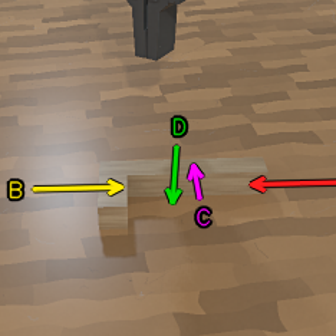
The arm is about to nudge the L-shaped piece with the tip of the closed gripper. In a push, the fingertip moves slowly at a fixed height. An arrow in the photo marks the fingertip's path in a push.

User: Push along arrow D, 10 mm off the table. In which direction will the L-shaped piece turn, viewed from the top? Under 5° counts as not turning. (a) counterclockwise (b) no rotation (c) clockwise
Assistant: c
